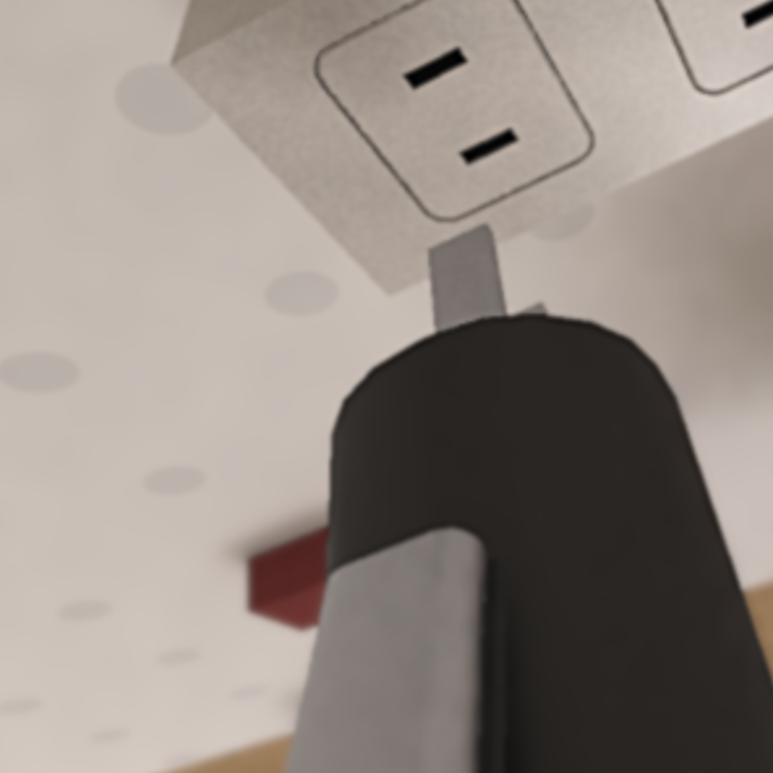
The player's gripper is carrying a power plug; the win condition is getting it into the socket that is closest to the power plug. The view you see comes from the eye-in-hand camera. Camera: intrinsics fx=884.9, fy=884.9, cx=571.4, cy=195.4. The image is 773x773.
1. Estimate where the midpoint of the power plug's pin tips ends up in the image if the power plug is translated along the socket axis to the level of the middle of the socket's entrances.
[468, 145]
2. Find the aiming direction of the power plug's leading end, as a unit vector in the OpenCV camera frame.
[-0.18, -0.62, 0.76]
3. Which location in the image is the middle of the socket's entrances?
[463, 109]
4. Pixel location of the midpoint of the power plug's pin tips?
[489, 278]
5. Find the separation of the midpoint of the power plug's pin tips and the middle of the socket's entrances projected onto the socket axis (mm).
22.6 mm
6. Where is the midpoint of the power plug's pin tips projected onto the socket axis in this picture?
[484, 239]
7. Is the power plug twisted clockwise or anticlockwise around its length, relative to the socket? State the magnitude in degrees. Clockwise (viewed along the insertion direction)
Clockwise, 1°
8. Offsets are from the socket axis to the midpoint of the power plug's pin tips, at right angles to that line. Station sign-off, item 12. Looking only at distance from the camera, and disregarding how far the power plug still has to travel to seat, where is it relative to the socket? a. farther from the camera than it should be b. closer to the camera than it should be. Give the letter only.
a
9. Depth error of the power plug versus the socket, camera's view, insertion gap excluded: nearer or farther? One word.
farther
